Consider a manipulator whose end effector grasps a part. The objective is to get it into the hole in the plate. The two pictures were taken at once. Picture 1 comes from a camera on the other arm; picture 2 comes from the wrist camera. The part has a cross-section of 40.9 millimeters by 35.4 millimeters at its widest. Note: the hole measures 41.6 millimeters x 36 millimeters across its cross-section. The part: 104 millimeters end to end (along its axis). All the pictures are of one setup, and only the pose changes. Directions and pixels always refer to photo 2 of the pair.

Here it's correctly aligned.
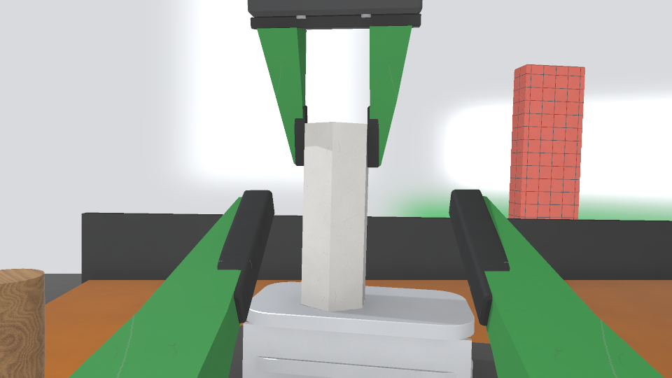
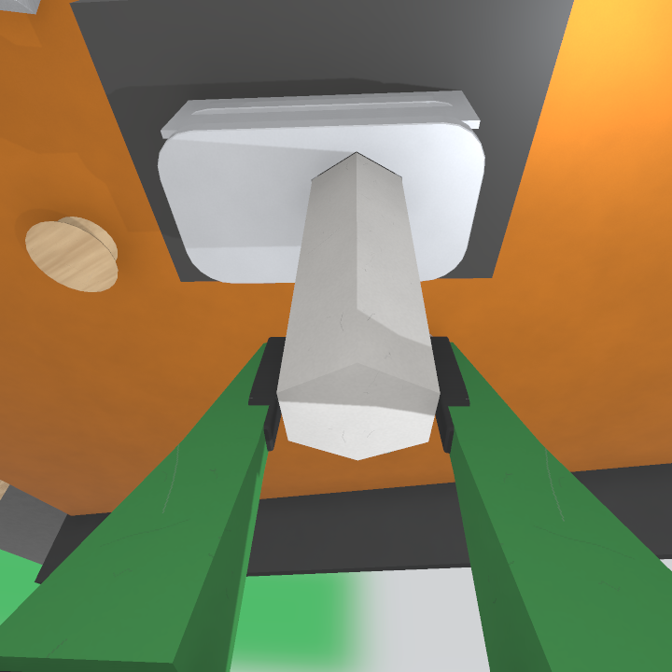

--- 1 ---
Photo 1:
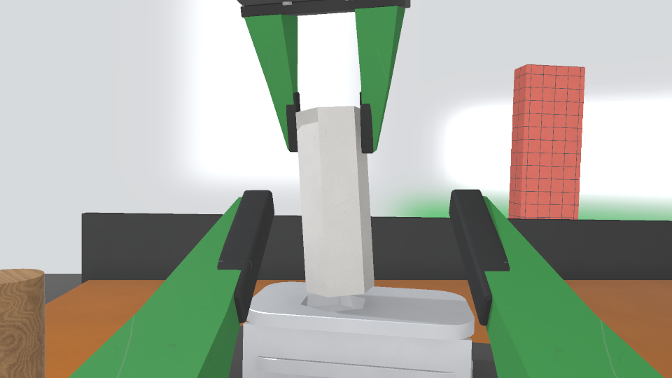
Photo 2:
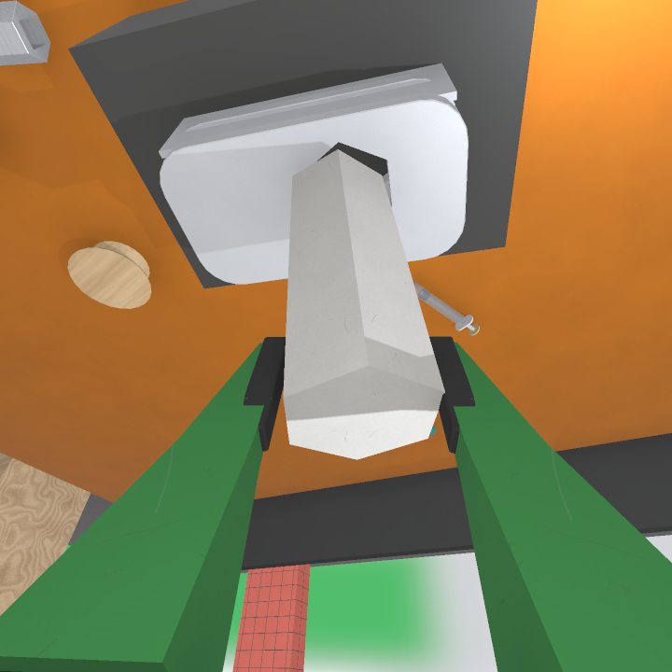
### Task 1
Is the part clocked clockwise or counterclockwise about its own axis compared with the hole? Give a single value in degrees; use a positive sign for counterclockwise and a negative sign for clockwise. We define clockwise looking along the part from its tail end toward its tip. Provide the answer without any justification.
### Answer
-12
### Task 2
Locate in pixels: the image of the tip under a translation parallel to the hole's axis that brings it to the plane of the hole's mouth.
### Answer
(337, 189)
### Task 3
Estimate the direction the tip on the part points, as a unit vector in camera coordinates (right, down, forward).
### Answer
[-0.06, -0.73, 0.68]
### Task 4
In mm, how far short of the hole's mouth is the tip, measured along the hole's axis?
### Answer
8.5 mm

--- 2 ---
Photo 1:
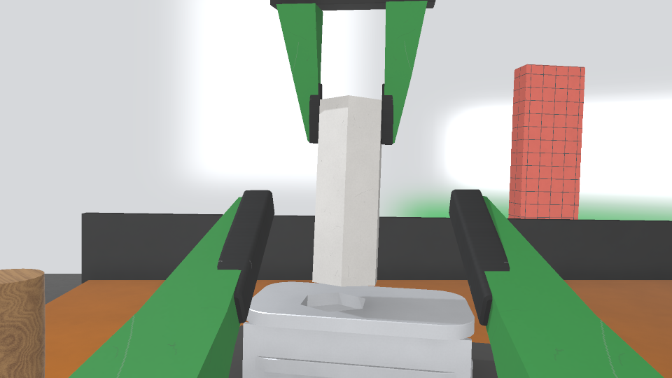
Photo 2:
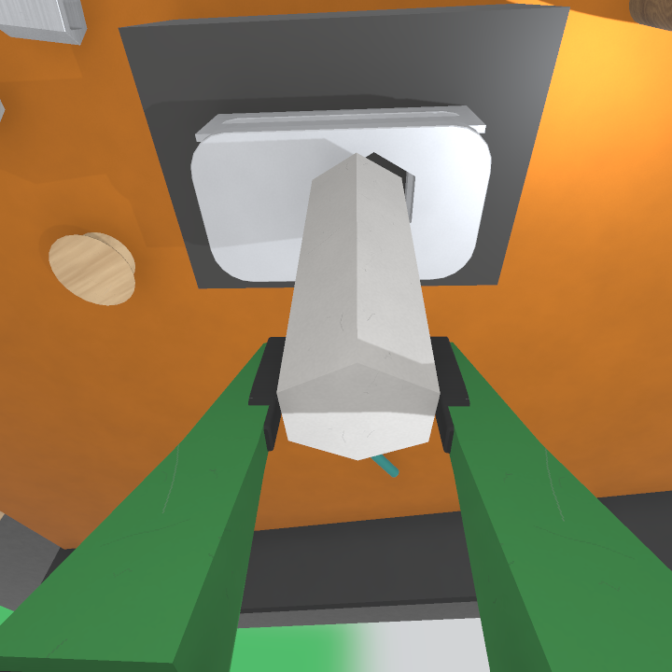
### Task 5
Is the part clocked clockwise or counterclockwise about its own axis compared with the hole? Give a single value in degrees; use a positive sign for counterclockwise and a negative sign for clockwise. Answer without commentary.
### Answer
0
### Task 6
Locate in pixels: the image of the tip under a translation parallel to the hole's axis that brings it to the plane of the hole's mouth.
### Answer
(356, 190)
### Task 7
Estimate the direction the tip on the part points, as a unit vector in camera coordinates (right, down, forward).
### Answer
[0.03, -0.72, 0.70]
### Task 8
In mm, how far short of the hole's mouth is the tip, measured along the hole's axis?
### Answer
13.7 mm

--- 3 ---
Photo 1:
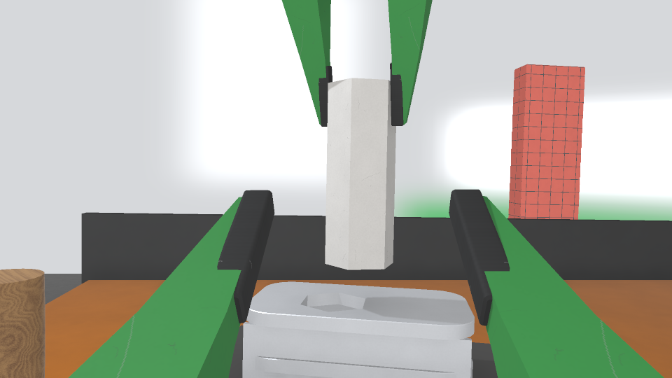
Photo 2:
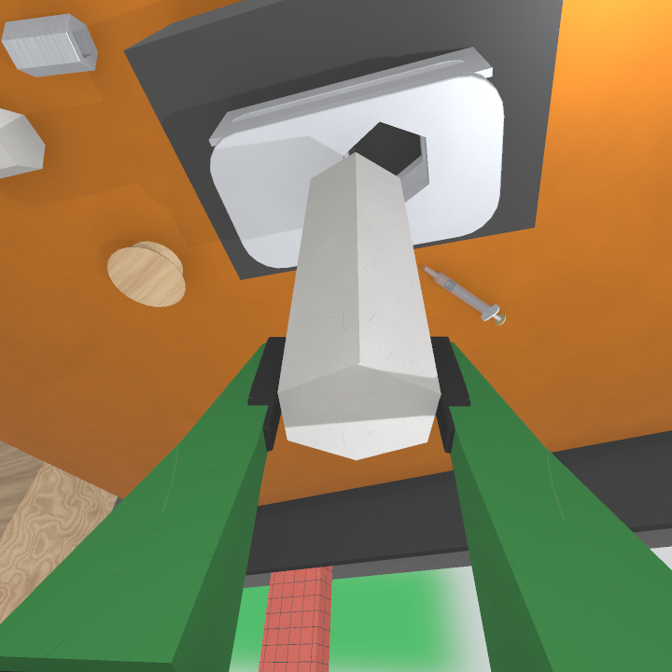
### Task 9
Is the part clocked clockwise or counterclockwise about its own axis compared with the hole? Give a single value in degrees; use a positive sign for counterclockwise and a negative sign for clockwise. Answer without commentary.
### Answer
-12
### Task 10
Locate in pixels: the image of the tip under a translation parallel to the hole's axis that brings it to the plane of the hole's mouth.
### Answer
(354, 177)
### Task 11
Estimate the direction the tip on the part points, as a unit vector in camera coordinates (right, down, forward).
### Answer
[0.03, -0.72, 0.69]
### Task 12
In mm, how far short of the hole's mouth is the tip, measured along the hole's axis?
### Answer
23.7 mm

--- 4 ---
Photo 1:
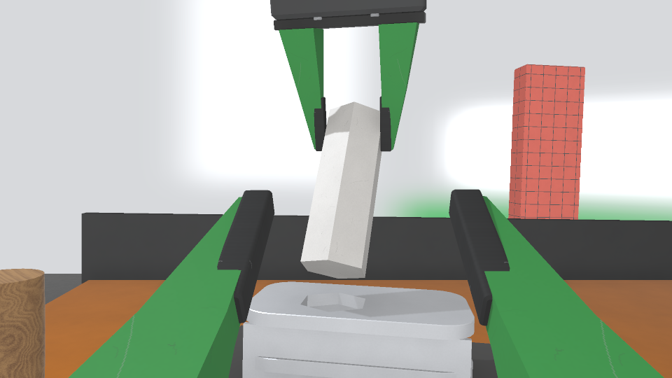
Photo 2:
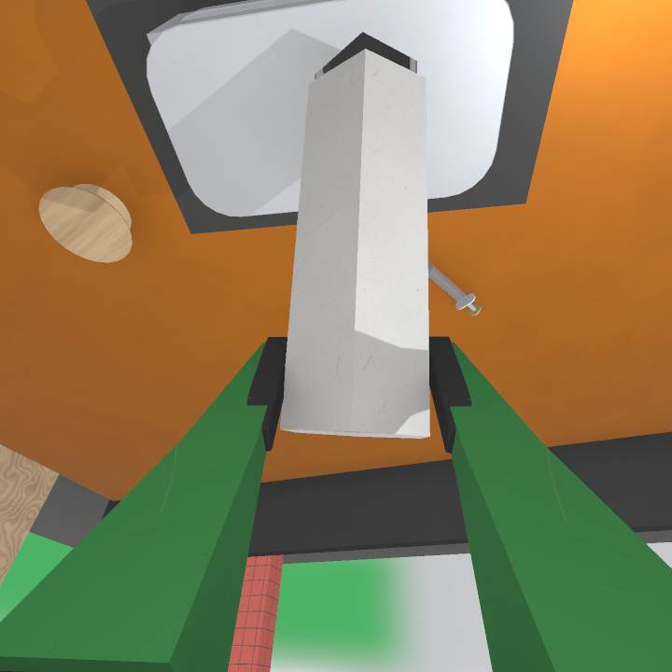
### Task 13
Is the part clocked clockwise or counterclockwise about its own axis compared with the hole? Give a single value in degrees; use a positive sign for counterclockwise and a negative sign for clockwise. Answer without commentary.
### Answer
-3
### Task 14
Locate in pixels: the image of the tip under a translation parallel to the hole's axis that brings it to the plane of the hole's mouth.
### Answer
(366, 88)
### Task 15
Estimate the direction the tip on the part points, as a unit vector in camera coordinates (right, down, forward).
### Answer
[0.05, -0.96, 0.26]
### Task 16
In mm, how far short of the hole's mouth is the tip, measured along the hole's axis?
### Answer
19.8 mm
